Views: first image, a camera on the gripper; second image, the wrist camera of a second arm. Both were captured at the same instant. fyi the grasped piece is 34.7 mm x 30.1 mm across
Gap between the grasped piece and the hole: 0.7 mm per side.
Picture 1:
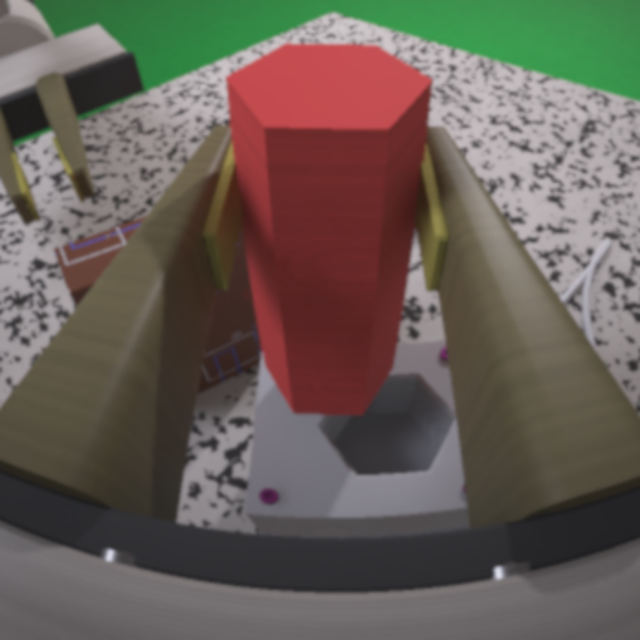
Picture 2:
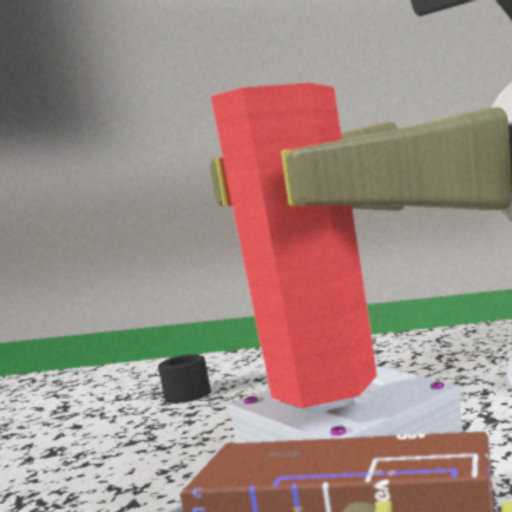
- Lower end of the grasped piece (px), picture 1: (329,368)
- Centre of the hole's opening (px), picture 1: (389,423)
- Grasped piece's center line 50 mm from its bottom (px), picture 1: (328,252)
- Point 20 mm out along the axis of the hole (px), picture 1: (395,395)
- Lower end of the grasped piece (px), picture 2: (325,386)
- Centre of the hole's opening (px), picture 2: (333,391)
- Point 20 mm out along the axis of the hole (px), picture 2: (326,339)
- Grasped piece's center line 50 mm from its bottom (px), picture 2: (299,234)
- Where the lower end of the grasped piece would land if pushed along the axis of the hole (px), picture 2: (329,414)
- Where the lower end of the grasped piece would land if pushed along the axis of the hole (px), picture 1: (329,383)
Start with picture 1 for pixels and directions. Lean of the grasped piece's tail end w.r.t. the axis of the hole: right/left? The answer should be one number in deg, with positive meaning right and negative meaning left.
1
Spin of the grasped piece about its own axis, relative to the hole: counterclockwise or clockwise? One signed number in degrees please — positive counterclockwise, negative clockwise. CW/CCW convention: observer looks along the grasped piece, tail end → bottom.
-1
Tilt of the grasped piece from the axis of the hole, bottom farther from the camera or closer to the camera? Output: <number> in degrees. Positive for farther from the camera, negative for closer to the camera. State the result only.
-2
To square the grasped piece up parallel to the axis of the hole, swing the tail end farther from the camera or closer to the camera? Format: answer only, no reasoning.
Closer
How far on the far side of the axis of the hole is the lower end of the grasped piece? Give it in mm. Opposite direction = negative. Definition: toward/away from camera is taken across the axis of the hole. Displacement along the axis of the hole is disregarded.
12.8
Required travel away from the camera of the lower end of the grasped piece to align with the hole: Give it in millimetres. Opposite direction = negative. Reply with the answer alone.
-12.8
